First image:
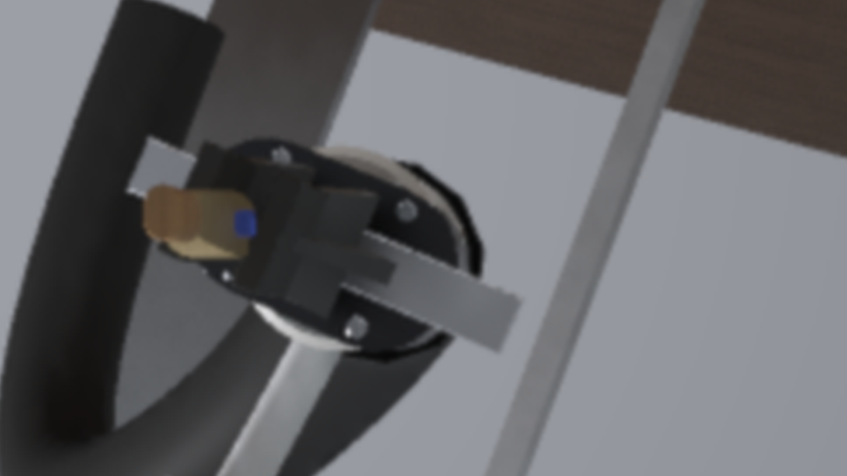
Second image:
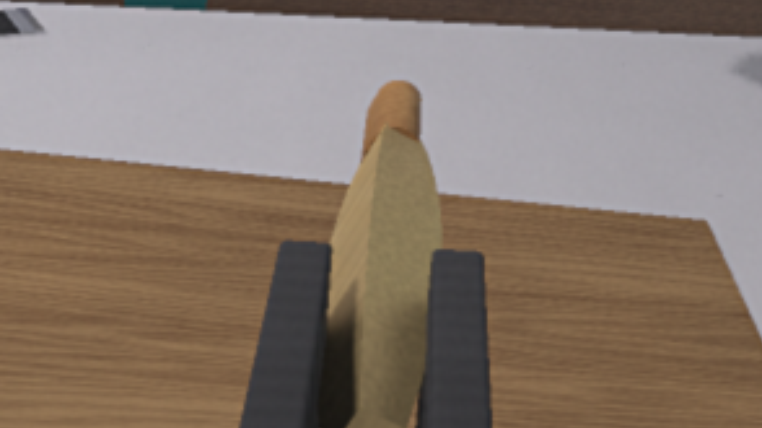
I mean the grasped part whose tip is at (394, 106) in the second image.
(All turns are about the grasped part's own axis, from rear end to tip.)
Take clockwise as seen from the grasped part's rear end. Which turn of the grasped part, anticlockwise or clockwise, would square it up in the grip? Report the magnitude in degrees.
25° anticlockwise
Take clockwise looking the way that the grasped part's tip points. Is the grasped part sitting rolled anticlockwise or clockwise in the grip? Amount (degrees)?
25° clockwise
